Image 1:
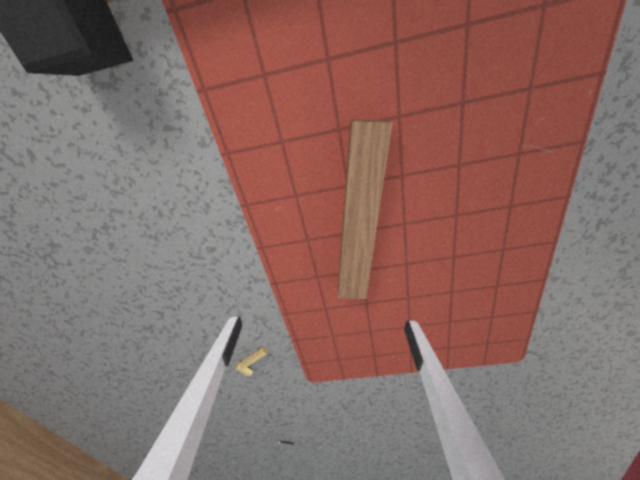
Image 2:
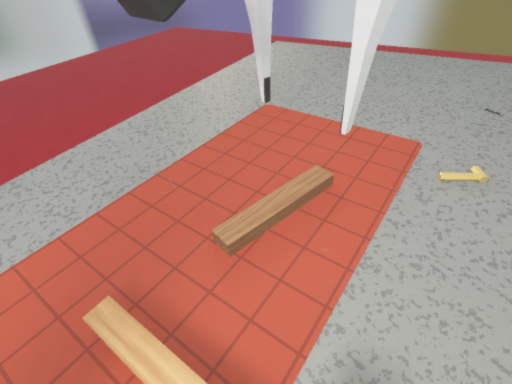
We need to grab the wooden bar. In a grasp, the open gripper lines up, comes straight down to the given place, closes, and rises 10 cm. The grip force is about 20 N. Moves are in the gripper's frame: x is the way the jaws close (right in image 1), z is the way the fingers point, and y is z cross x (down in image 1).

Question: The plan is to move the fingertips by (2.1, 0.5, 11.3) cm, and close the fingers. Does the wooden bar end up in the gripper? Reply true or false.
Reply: true
